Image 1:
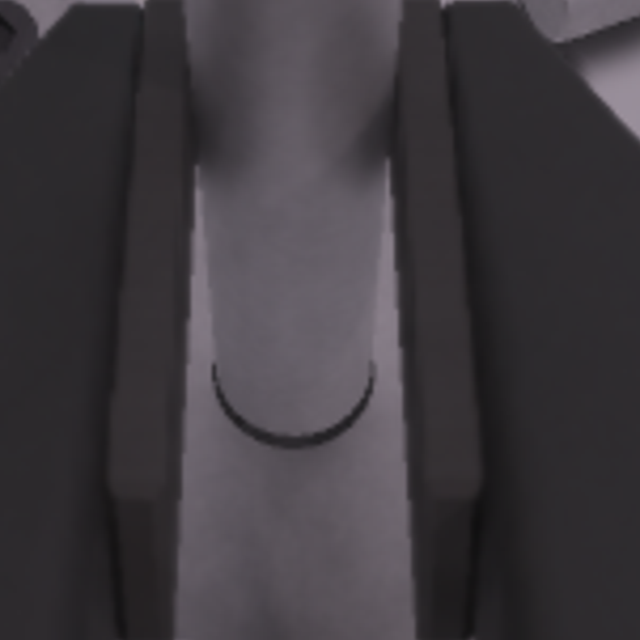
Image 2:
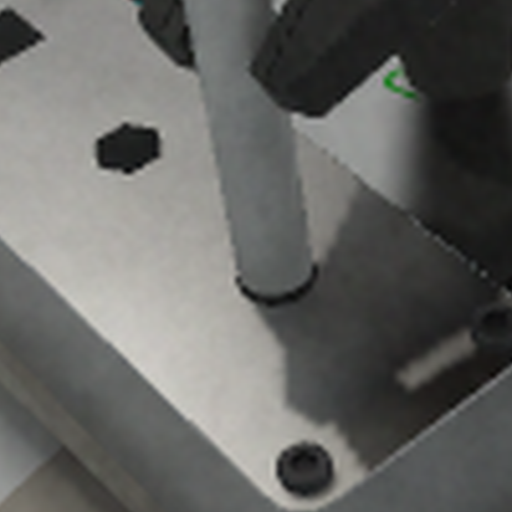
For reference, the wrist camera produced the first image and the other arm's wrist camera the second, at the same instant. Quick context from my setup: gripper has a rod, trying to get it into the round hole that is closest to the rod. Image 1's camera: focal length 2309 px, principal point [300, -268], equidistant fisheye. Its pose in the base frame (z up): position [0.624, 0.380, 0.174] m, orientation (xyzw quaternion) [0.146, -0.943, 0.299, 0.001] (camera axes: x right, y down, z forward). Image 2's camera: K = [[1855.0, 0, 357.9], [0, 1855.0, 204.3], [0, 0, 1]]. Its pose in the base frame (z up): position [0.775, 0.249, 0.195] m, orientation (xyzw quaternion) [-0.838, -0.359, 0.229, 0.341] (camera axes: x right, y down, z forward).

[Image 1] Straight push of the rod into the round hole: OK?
Yes. It's lined up and straight, so push it straight in.
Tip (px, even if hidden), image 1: [293, 365]
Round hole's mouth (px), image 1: [293, 372]
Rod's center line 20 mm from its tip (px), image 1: [293, 237]
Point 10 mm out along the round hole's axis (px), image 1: [293, 315]
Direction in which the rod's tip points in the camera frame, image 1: [0.00, 0.59, 0.81]
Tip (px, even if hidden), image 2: [275, 268]
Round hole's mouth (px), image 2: [276, 275]
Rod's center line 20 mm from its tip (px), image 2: [255, 155]
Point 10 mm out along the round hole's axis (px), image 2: [267, 221]
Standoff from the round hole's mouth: 1 mm
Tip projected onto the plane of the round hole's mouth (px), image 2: [276, 275]
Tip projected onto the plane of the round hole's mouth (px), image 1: [293, 372]
